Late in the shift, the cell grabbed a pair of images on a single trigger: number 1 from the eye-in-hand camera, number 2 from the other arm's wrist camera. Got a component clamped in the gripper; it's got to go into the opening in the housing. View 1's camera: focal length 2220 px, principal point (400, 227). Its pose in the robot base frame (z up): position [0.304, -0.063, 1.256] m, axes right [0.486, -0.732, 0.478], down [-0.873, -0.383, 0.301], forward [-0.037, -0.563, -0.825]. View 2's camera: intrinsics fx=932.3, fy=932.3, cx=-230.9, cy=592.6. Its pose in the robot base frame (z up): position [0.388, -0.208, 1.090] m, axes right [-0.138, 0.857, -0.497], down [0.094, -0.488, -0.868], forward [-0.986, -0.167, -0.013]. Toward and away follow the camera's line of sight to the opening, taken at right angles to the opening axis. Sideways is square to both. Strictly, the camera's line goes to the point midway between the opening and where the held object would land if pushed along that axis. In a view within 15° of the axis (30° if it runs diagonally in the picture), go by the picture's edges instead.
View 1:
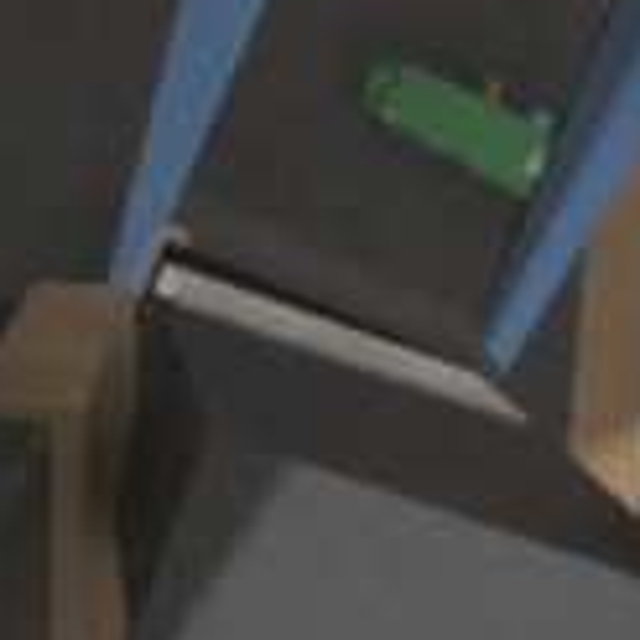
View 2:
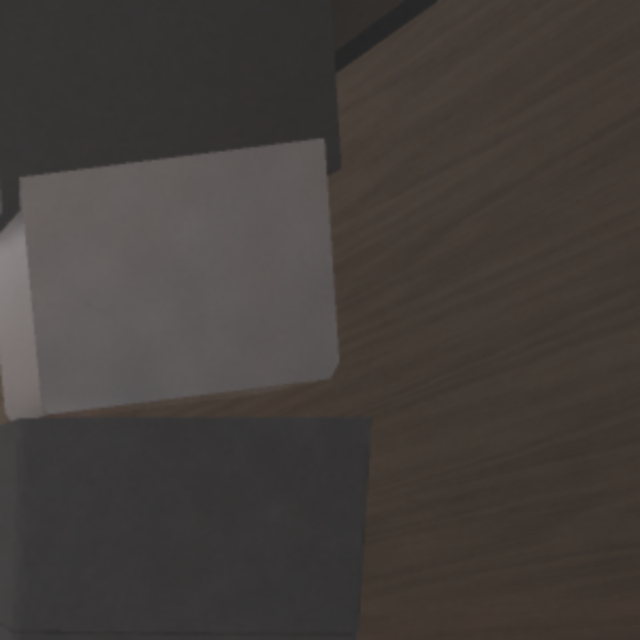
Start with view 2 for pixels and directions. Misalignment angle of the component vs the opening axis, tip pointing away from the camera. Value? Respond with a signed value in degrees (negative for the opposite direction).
3

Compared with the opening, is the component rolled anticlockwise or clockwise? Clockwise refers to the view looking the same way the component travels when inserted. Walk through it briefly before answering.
Across its tip, its midline runs from (30, 420) to (293, 386)
Matched to the opening, that would run from (28, 420) to (296, 385)
So it's rolled about 3° anticlockwise
=> anticlockwise

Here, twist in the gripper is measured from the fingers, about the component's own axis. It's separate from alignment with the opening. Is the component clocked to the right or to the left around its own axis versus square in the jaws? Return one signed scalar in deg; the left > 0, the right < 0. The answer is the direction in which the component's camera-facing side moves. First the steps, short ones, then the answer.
Across its tip, its midline runs from (30, 420) to (293, 386)
Square in the fingers, that would run from (49, 415) to (264, 392)
So it's rolled about 19° to the left
=> 19

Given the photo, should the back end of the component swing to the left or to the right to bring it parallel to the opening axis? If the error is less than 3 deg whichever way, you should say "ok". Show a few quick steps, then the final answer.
Tip at (161, 403)
30 mm back along its center line: (138, 123)
If it were straight, that would be at (173, 121)
The difference has a component of 35.5 px to the left
At about 10.12 px/mm, that's 35.5 / 10.12 = 3.5 mm
Its back end leans asin(3.5 / 30) = 7° that way, so its tip points to the right
=> right
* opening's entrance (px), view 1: (293, 383)
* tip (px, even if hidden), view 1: (294, 388)
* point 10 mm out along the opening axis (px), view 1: (292, 399)
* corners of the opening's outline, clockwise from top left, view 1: (165, 238), (486, 373), (419, 527), (98, 394)
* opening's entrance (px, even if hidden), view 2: (162, 425)
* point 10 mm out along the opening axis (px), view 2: (166, 333)
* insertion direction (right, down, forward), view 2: [0.00, 1.00, 0.10]
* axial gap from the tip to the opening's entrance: 2.4 mm
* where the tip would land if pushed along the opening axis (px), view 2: (160, 425)
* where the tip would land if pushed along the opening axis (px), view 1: (294, 384)
